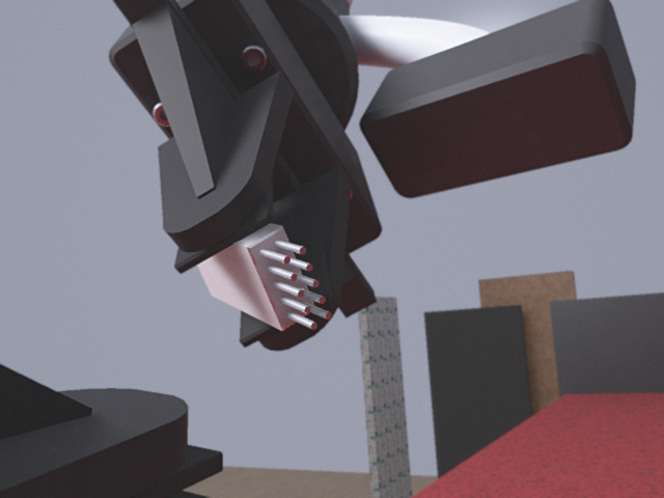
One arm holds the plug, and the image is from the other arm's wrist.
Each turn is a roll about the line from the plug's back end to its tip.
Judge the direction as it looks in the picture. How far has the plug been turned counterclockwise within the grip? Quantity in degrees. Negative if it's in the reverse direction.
-14
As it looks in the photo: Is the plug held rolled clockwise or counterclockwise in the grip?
Clockwise
